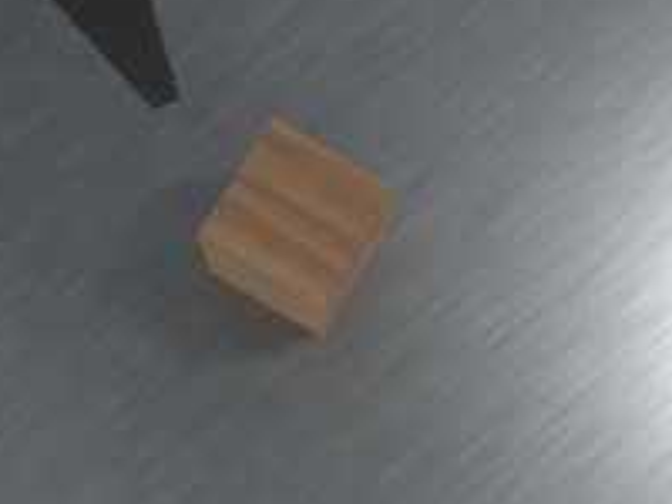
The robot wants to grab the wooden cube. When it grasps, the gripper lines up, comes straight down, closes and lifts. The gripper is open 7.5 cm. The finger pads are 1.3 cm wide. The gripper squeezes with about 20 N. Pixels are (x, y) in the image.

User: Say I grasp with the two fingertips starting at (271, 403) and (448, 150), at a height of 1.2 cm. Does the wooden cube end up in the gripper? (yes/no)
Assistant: yes
